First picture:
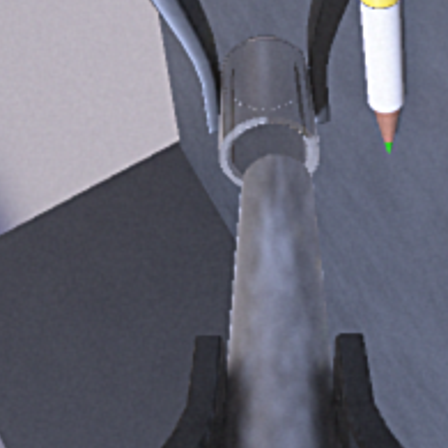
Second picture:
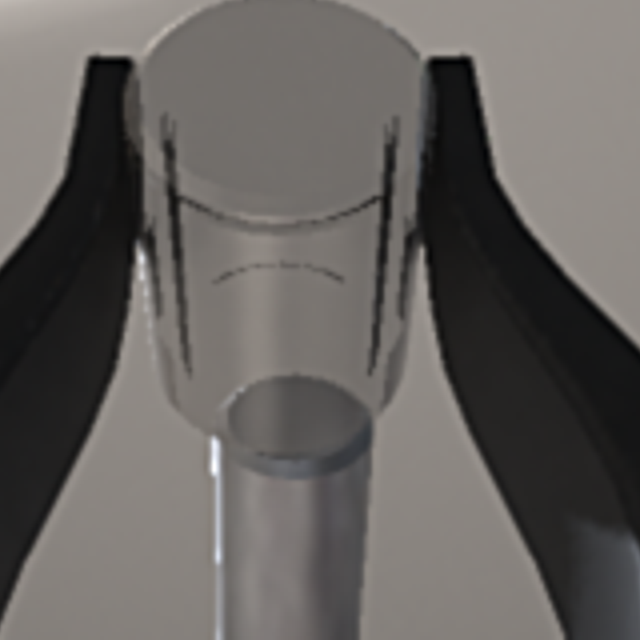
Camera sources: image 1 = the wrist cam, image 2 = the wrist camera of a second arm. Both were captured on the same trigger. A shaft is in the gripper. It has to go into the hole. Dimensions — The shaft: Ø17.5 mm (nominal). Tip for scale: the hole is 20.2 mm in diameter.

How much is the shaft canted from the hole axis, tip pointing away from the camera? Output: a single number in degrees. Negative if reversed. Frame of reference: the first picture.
+17.1
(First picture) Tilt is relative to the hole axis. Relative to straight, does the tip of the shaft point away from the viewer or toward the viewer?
away
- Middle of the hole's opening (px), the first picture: x=269, y=156
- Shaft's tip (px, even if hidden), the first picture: x=277, y=184
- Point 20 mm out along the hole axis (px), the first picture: x=272, y=210
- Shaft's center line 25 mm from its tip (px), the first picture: x=277, y=234
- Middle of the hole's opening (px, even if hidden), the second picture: x=280, y=346
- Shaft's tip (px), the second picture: x=294, y=416
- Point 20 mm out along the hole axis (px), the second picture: x=280, y=439
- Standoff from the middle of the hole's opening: 12 mm
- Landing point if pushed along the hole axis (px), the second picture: x=295, y=356
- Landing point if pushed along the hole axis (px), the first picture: x=275, y=151
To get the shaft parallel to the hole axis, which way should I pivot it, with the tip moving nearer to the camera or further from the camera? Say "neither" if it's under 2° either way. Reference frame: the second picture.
Nearer
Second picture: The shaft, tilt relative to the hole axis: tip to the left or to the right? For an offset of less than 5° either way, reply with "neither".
neither
